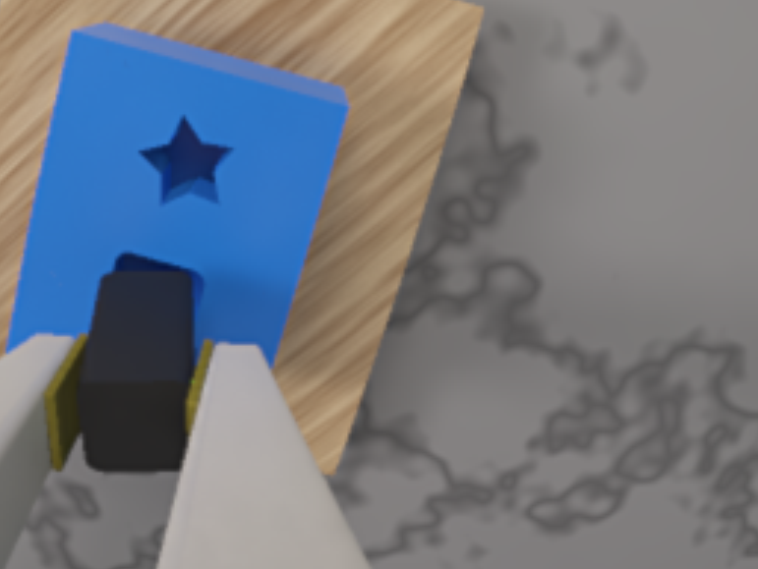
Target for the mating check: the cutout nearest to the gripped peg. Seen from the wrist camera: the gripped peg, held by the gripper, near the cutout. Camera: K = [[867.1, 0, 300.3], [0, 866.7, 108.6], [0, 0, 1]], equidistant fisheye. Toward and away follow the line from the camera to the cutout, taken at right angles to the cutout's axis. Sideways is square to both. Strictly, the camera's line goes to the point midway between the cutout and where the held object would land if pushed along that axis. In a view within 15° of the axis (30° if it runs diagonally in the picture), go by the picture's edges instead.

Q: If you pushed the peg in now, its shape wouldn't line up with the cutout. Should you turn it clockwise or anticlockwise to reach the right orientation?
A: Turn it clockwise.
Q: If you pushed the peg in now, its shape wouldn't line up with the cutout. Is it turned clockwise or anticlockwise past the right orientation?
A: It's turned anticlockwise past it.
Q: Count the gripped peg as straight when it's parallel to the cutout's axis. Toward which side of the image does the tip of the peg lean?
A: Left
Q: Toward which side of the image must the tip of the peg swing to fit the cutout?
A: Right
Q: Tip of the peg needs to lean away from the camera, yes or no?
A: Yes
